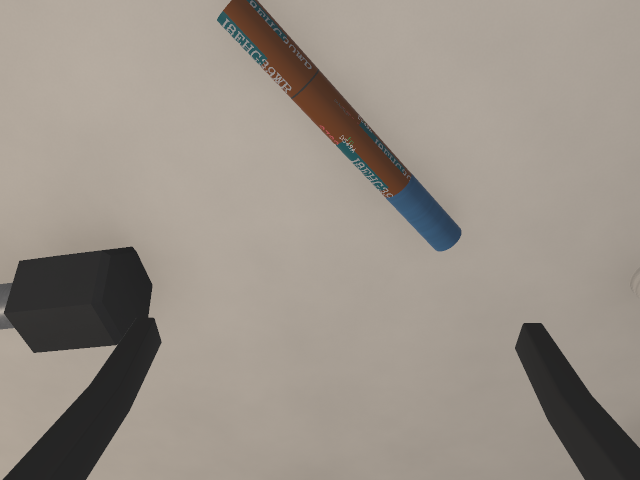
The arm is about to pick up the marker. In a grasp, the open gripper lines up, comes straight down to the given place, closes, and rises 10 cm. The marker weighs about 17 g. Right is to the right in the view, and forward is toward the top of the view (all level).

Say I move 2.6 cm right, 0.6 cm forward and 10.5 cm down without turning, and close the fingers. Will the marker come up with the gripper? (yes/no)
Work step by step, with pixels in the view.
Open fingertips: (294, 153) and (497, 153)
Their height above the table: 0.6 cm
Way in: clear.
The fingers overlap it by 1.0 cm from their tips.
Width at the pads: 2.9 cm
Once gripped, the pads press on it head-on.
Weight: about 17 g
Center of mass: (355, 138), 1.1 cm horizontally from the middle of where it's gripped
The pads can hold that.
Answer: yes
